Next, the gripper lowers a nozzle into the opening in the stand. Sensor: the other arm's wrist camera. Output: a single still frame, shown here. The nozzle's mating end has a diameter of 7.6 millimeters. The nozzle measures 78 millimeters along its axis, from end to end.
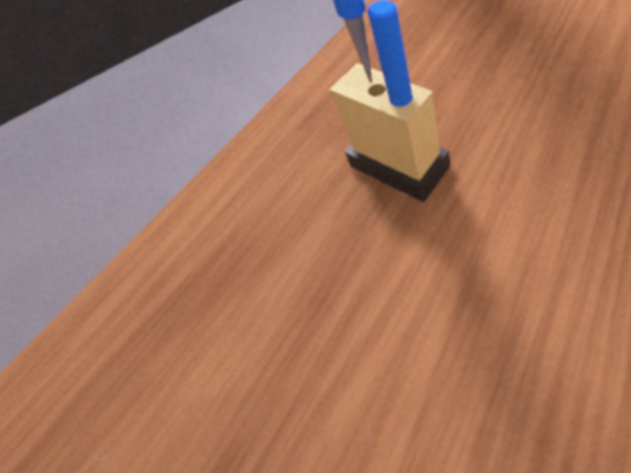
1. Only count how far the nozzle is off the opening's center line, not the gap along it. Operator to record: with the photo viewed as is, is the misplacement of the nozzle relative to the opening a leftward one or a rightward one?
Leftward
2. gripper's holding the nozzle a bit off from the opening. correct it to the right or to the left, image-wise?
to the right
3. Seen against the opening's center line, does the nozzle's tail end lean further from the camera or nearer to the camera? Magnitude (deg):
2.1° further
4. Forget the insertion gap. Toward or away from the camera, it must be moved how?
Away from the camera
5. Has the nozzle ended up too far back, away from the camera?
No
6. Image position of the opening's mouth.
(376, 90)
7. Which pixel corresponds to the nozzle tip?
(371, 82)
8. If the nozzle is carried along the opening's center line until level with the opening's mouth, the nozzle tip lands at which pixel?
(375, 97)
